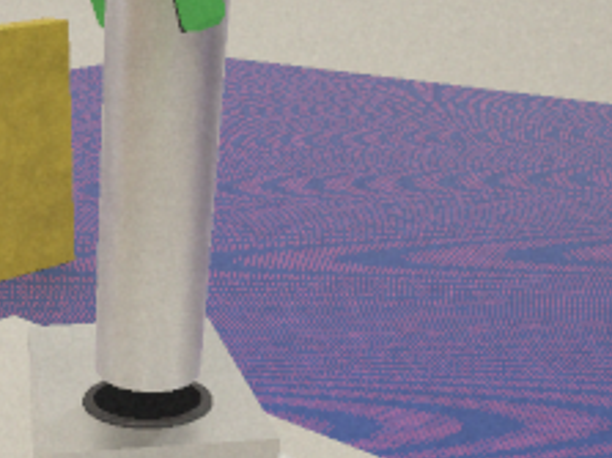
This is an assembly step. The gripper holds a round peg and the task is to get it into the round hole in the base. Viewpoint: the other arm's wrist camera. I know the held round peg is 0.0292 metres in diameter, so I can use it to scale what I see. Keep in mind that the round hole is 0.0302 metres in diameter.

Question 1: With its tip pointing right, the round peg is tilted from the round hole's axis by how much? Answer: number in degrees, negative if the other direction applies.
-3
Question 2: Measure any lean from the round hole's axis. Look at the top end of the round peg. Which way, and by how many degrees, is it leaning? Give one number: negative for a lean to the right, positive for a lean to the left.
-3°
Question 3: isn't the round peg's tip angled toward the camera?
no
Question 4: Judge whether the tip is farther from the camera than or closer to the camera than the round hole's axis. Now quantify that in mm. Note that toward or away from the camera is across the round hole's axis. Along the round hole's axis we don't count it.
0.0 mm
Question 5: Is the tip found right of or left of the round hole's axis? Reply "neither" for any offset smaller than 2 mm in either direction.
neither
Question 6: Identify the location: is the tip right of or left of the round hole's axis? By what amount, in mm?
0.0 mm
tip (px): x=147, y=367
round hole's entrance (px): x=147, y=397
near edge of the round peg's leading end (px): x=147, y=391
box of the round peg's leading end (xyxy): [94, 344, 200, 391]
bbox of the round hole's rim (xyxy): [93, 376, 201, 419]
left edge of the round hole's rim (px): x=93, y=397
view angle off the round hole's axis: 67°
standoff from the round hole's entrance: 9.0 mm
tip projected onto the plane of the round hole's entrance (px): x=147, y=397
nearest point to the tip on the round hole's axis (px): x=147, y=367
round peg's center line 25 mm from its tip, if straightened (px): x=147, y=279
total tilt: 5°
